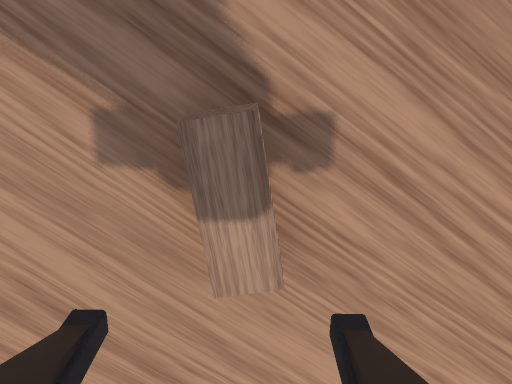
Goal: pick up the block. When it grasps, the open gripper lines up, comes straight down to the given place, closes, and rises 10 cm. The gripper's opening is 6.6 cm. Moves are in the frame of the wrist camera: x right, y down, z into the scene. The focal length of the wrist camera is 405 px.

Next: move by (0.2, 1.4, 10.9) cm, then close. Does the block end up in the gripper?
No.

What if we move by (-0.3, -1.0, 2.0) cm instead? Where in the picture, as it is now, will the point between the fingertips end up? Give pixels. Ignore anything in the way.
(216, 275)

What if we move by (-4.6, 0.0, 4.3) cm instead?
(115, 288)

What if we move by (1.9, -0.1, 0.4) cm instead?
(281, 313)

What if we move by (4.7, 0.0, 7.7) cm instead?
(330, 271)

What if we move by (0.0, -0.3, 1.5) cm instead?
(223, 297)

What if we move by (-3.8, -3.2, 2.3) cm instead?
(117, 212)
